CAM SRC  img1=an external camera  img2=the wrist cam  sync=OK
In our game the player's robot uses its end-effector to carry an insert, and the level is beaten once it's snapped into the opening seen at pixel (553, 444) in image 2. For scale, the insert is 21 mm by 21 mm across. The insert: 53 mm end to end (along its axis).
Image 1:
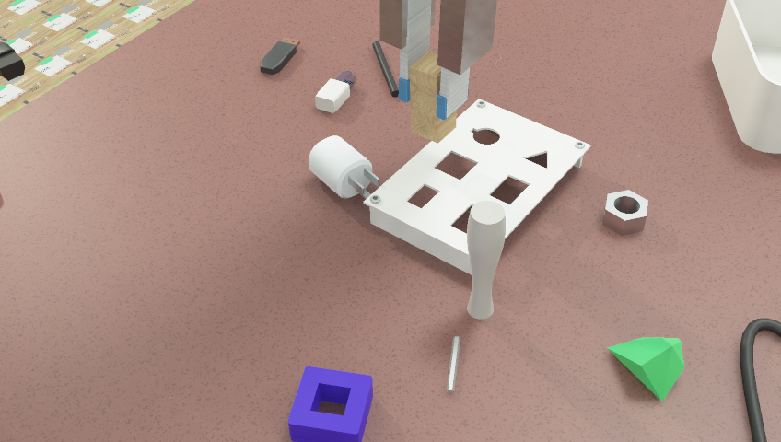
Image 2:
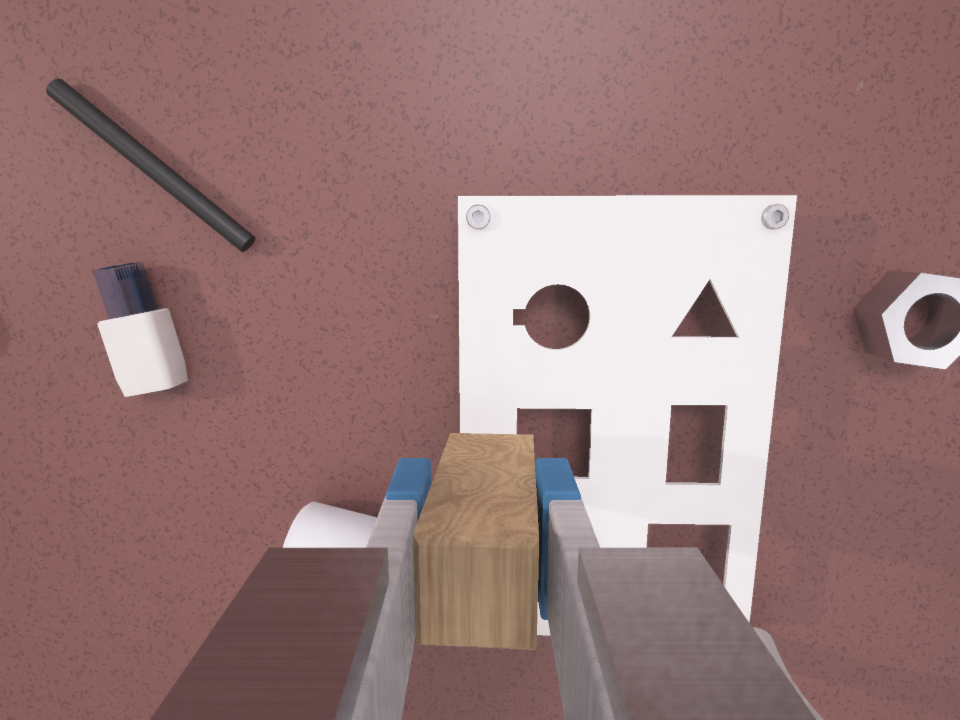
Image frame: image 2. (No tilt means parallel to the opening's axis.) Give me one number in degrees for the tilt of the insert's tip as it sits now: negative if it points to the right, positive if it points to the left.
-2.1°
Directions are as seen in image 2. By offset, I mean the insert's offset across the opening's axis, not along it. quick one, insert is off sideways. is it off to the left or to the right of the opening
to the left
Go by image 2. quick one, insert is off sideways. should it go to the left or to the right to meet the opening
to the right
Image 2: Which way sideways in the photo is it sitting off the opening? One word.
left
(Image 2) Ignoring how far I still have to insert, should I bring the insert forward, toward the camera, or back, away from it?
I should bring it back.
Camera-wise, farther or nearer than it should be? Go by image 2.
Nearer
